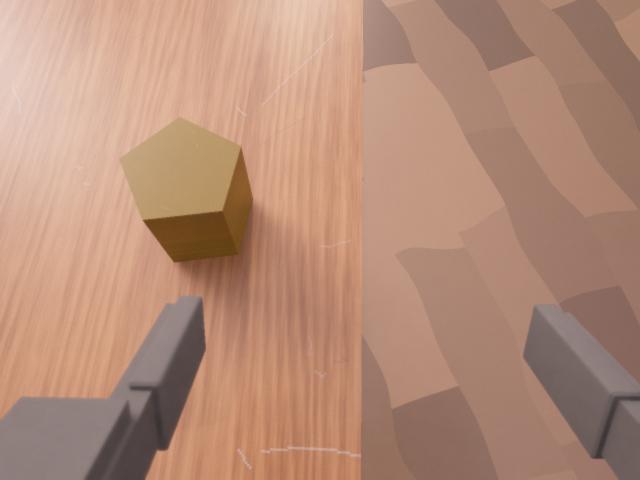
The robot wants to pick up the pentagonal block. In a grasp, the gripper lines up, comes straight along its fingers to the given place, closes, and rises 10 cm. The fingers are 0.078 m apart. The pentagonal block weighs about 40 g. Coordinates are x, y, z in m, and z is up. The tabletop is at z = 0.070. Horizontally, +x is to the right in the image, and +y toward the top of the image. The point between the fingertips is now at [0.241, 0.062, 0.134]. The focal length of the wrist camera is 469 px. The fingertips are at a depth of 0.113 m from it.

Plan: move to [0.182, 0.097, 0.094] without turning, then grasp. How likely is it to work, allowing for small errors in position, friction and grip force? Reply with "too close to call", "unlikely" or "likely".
unlikely

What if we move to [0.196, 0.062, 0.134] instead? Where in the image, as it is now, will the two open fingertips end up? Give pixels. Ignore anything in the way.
[12, 322] and [339, 329]

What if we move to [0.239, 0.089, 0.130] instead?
[210, 229] and [495, 236]

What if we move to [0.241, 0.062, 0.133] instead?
[206, 325] and [524, 332]
